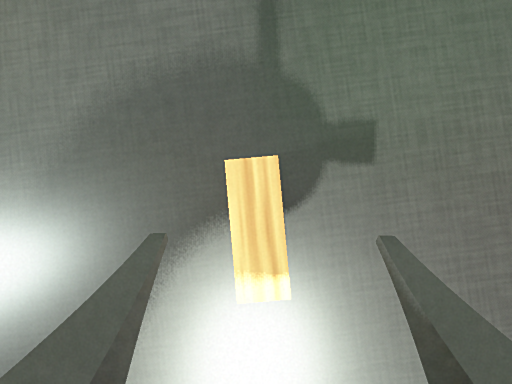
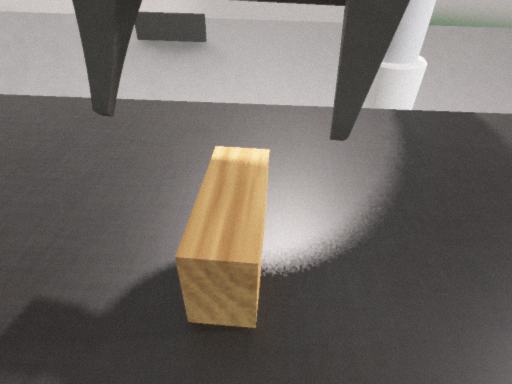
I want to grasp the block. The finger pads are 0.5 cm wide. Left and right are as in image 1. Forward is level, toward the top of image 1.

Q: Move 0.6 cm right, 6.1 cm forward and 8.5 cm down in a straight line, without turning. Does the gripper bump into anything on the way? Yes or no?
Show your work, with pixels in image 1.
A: Path of the gripper's tip: [271, 237] to [273, 142]
Height above the table: 7.8 cm to -0.8 cm
After 8.9 cm, the body of the gripper hits the block at [261, 216].
Answer: Yes
